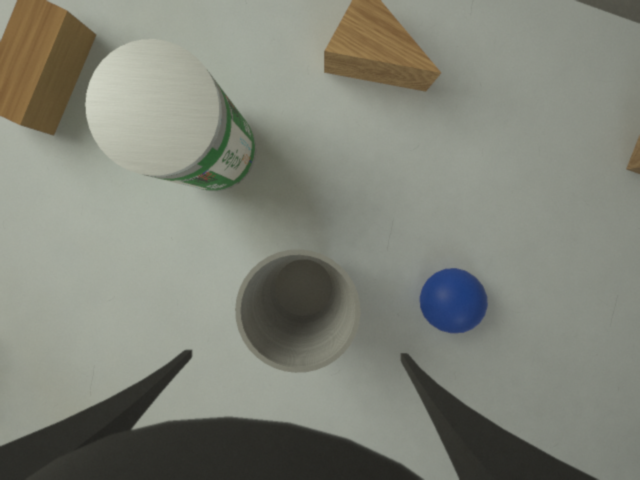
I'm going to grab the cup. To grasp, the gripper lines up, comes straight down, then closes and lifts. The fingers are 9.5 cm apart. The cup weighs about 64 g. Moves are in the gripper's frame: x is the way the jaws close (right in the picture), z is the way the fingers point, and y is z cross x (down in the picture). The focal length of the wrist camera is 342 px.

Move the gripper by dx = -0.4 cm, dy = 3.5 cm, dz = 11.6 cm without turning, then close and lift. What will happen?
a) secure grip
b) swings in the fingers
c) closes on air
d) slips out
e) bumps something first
d

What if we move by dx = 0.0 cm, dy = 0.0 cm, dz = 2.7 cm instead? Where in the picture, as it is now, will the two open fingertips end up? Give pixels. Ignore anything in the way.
[211, 333] and [388, 336]

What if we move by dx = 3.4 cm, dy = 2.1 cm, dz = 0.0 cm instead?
[265, 398] and [472, 401]

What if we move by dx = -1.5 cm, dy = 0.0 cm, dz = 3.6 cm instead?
[188, 327] and [358, 330]
